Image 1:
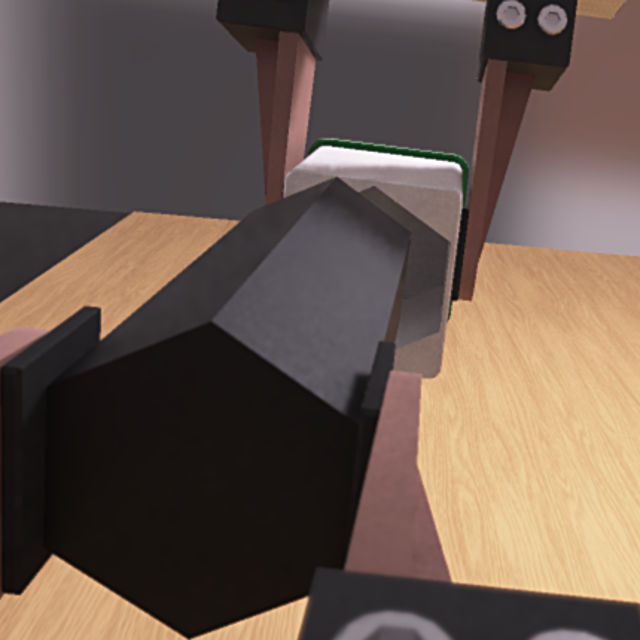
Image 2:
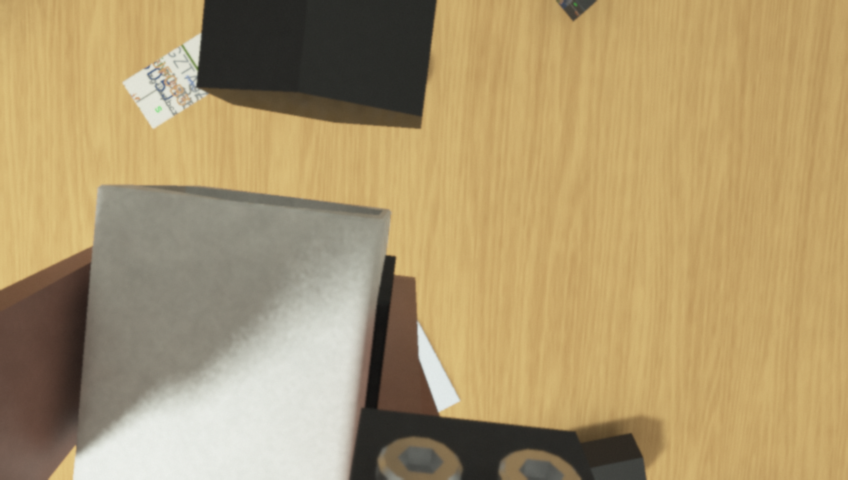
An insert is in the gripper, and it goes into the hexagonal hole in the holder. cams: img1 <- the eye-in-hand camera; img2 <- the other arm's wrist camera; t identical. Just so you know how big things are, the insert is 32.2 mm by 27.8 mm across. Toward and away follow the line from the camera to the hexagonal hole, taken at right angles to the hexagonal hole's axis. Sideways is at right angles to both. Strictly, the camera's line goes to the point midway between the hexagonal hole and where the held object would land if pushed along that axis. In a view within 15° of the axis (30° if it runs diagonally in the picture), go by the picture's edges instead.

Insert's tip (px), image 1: [327, 265]
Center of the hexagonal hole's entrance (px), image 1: [364, 277]
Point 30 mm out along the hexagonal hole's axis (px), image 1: [346, 324]
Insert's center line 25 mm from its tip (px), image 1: [305, 305]
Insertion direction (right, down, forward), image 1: [-0.01, -0.27, 0.96]
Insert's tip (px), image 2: [319, 110]
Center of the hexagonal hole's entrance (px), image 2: [273, 199]
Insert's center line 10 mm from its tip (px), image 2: [327, 35]
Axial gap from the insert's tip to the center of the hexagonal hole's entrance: 12.9 mm
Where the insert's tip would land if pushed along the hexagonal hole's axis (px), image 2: [309, 205]
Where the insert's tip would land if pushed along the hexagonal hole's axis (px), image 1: [336, 249]

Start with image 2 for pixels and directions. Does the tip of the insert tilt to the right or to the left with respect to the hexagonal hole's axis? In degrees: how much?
0°

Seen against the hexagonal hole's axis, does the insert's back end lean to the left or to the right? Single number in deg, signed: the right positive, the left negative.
0

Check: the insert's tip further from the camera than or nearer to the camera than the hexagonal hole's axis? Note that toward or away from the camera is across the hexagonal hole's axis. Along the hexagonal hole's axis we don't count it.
Nearer

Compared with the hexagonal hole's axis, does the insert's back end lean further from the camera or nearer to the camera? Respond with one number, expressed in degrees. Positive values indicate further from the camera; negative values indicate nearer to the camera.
0

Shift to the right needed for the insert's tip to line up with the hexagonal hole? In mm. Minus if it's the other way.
-4.9

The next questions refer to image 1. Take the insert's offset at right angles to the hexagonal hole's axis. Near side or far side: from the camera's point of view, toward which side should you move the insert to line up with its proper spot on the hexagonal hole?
Far side

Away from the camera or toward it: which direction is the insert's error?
Toward the camera.

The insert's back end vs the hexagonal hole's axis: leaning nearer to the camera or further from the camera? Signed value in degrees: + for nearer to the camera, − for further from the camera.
0
